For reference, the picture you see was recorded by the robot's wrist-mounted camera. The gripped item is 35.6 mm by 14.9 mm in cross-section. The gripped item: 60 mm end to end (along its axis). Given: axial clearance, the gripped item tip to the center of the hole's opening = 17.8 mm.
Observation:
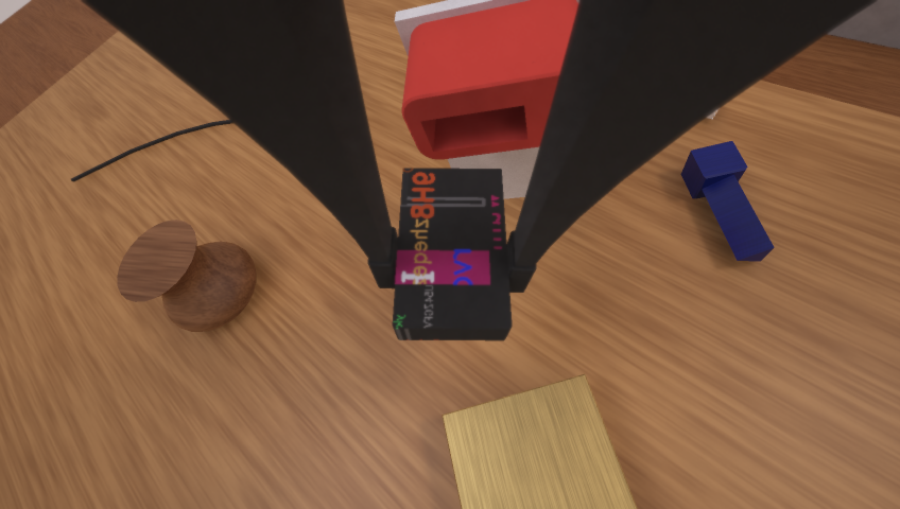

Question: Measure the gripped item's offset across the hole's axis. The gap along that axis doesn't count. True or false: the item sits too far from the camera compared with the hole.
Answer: True

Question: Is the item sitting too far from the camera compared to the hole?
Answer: Yes

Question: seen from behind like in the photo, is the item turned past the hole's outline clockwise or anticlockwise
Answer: clockwise

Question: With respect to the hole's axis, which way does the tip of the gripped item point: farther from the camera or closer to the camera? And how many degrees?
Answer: 0°

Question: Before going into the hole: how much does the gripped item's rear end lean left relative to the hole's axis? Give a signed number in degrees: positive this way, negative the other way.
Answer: -2

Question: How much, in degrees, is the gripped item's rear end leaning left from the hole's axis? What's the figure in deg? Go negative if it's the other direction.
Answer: -2

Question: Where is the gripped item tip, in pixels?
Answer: [452, 179]

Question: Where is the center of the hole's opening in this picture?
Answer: [475, 130]

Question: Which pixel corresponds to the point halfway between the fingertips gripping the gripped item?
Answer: [451, 273]

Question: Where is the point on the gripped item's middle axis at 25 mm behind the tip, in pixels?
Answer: [452, 237]

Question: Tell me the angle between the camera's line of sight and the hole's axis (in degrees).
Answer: 47

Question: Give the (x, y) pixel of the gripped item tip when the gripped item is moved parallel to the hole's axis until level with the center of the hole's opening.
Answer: [453, 142]

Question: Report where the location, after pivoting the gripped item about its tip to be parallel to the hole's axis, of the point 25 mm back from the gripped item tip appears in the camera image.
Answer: [449, 238]
